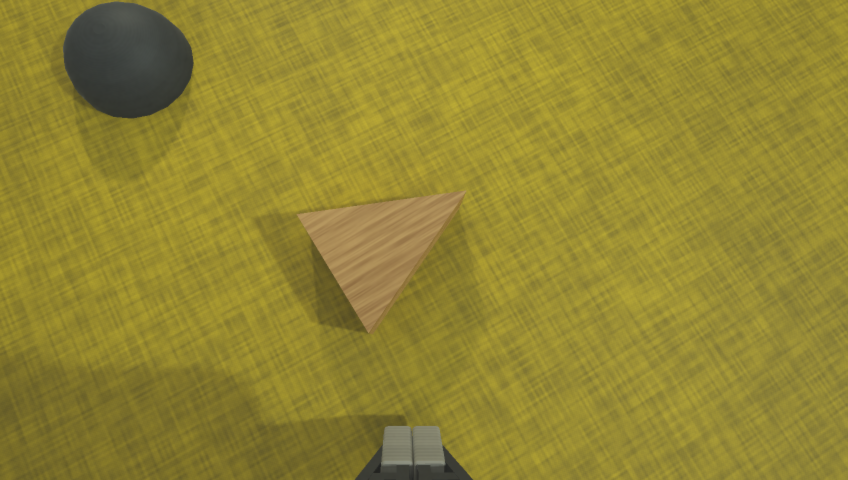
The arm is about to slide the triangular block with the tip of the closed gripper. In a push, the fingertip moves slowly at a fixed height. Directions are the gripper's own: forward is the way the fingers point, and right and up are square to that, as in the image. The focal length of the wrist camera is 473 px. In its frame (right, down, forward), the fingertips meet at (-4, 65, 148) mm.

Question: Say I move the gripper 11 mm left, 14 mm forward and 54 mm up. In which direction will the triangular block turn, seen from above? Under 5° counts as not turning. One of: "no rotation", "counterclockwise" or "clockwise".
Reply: clockwise
